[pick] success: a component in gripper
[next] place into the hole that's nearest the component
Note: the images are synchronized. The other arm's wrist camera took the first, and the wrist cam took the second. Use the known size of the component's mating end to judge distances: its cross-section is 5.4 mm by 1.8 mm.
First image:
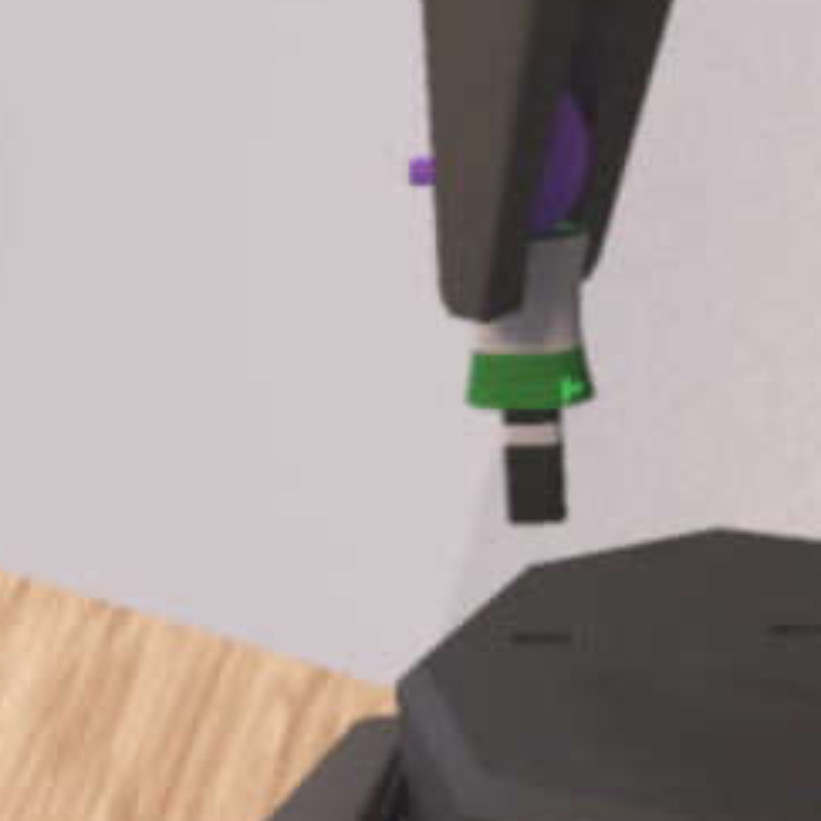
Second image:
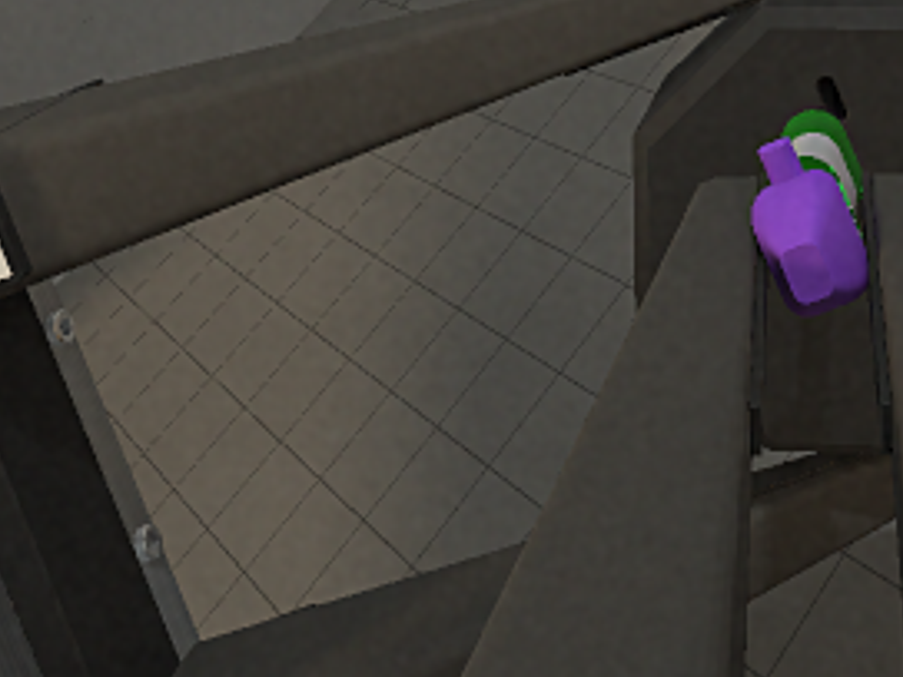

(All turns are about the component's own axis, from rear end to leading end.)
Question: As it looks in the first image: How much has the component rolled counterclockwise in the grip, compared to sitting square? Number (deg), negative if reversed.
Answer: 22

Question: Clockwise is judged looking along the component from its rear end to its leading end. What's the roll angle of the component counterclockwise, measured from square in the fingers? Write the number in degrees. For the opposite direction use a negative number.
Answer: 22

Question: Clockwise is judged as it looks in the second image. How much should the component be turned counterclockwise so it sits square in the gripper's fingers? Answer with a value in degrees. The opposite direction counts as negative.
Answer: -22

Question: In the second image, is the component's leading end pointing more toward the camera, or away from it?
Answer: Away

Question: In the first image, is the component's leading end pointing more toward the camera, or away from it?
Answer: Away

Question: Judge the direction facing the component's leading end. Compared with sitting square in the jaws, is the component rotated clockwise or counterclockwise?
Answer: Clockwise
